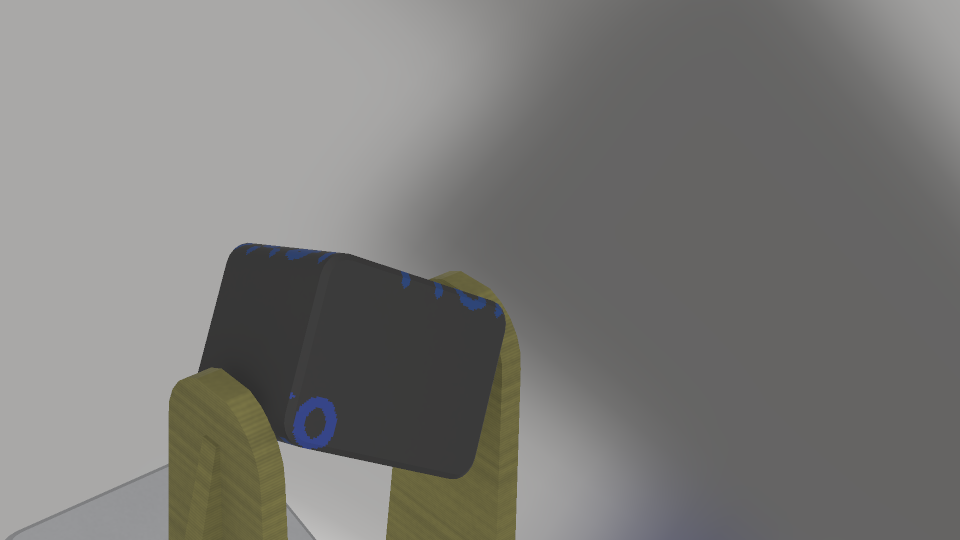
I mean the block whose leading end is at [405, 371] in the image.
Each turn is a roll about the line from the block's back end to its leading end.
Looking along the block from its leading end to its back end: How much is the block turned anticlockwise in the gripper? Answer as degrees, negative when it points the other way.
-32
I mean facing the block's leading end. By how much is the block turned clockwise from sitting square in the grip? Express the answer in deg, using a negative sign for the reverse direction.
32
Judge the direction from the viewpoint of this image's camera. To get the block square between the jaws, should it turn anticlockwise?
Yes
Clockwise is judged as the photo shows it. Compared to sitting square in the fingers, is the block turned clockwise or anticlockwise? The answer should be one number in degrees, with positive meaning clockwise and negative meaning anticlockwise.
32
